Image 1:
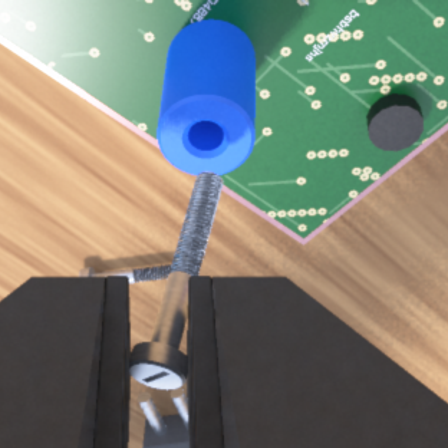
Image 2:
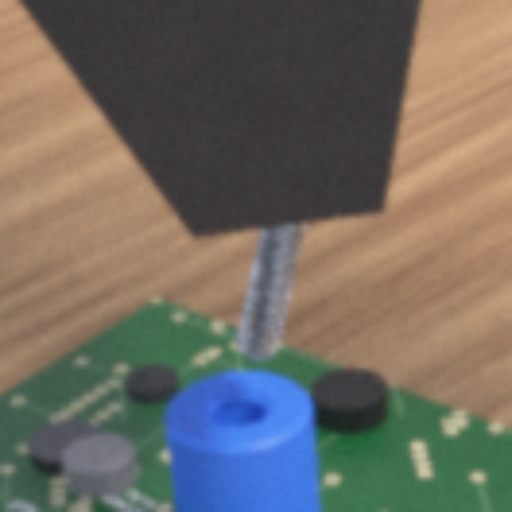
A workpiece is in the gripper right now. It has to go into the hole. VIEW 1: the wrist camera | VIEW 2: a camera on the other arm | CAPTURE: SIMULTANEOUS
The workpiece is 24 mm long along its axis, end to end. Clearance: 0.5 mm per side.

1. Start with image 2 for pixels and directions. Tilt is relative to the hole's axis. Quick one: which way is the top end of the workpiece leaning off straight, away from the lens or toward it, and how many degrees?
Toward the lens, 12°
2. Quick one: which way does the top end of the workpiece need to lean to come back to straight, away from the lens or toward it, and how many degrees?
Away from the lens, 12°
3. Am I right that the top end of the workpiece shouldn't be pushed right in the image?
Yes
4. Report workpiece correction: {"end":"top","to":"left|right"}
{"end":"top","to":"left"}
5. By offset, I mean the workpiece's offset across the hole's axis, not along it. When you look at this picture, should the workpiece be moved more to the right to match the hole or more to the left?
left
